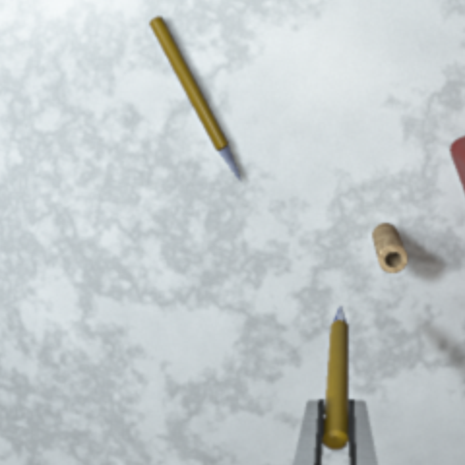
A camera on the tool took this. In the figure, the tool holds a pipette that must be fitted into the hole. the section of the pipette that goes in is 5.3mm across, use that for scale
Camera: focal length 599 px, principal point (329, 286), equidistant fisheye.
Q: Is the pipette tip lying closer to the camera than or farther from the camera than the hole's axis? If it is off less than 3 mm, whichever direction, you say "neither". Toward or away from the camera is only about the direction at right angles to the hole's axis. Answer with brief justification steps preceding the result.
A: Tip at (340, 307), hole at (393, 259)
Gap along the axis ≈ 22.1 mm
Pushed straight in, it lands at (339, 284)
Its miss has a component of 14.8 px farther from the camera
Scale that way ≈ 2.44 px/mm
Offset = 14.8 / 2.44 = 6.1 mm
So: farther
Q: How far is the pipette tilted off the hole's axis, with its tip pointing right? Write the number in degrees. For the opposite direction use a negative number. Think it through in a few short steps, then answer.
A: Tip at (340, 307)
50 mm back along its center line: (337, 382)
If it were straight, that would be at (344, 380)
The difference has a component of 7.3 px left
At about 3.61 px/mm, that's 7.3 / 3.61 = 2.0 mm
Its tail end leans asin(2.0 / 50) = 2° that way, so its tip points right
So: 2
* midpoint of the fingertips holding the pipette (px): (336, 406)
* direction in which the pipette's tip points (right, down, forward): [0.03, -0.39, 0.92]
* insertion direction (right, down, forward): [-0.01, -0.37, 0.93]
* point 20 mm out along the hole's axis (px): (399, 278)
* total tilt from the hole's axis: 2 degrees
